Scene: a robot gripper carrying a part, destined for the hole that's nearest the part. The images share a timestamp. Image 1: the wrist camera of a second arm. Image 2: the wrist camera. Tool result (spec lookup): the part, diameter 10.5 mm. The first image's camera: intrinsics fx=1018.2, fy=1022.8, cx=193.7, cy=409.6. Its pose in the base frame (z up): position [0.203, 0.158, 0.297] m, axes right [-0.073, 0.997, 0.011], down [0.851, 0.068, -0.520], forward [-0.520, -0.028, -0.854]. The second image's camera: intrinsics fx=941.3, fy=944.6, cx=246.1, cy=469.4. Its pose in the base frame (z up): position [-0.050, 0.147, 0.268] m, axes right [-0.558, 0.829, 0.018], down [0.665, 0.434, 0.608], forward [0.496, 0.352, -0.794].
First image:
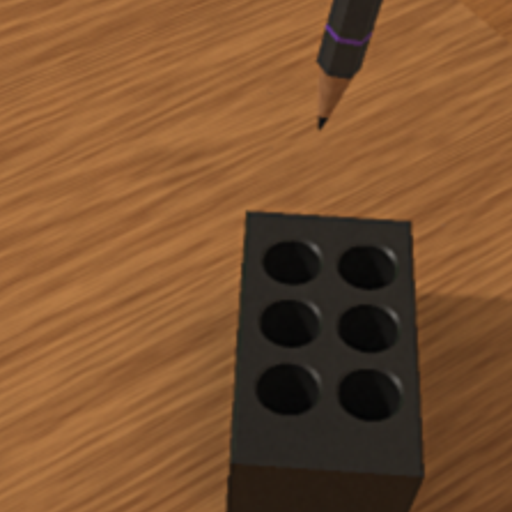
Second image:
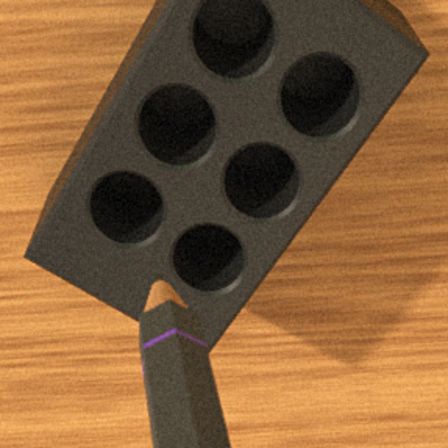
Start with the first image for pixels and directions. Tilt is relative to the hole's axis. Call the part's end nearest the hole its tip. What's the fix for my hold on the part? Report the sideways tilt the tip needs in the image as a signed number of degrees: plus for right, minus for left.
6°
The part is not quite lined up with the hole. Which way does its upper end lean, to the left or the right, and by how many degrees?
To the right, 6°
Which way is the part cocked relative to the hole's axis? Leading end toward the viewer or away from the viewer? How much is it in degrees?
toward, 5 degrees
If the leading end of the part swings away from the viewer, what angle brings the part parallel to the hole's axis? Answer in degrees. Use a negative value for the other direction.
5
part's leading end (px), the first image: (319, 128)
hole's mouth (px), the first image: (290, 321)
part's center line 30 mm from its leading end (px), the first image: (352, 19)
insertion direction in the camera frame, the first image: [-0.01, 0.52, 0.85]
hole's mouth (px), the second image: (177, 128)
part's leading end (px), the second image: (158, 276)
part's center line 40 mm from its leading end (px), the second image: (183, 409)
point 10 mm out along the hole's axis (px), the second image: (175, 142)
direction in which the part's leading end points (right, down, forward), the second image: [-0.16, -0.61, 0.78]
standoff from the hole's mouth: 78 mm
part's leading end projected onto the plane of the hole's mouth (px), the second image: (177, 128)
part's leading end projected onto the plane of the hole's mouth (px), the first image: (290, 321)
